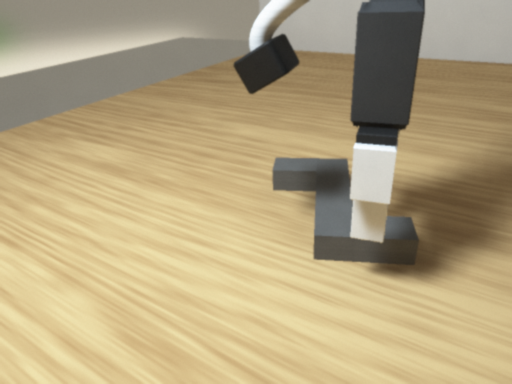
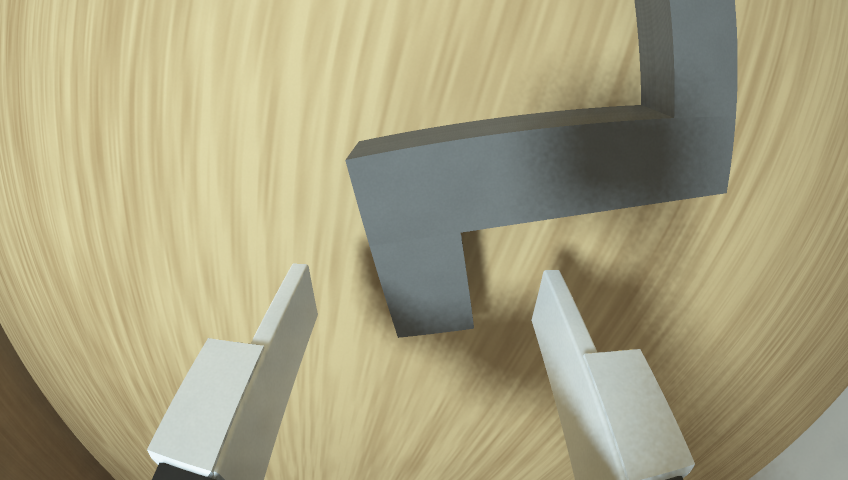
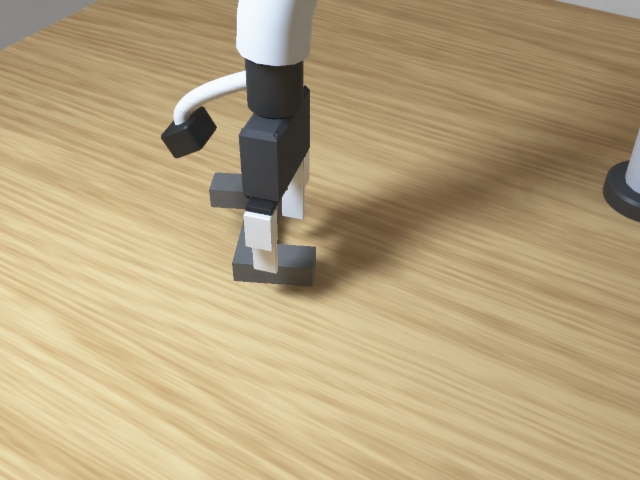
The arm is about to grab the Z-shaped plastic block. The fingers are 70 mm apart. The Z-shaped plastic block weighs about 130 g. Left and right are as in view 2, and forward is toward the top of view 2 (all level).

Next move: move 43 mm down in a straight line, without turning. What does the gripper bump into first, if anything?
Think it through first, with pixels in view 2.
Path of the gripper's tip: [425, 293] to [427, 227]
Height above the table: 36 mm to -8 mm
After 36 mm, a finger hits the table at [529, 218].
Answer: The table
